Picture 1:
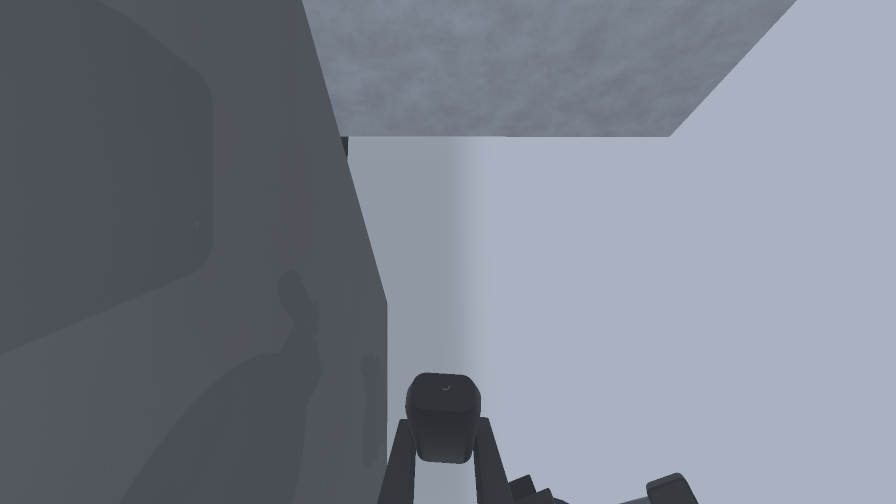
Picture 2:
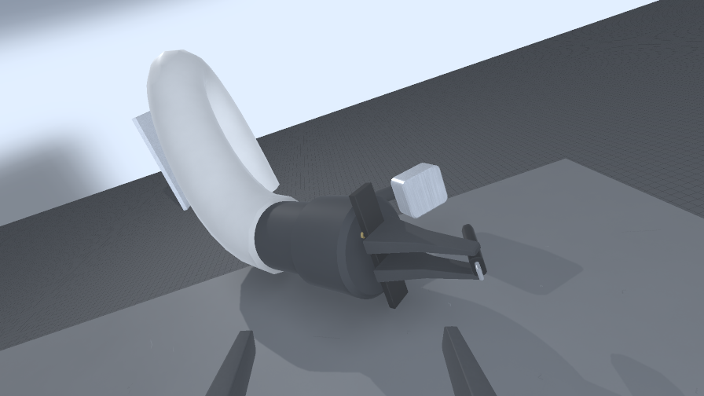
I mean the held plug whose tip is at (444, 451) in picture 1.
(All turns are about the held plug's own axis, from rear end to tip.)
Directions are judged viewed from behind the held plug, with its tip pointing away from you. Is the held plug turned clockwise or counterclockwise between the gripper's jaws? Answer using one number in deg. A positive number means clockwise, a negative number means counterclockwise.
4.9
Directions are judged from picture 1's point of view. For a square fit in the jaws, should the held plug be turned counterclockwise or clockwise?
Counterclockwise
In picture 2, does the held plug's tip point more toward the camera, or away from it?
Toward
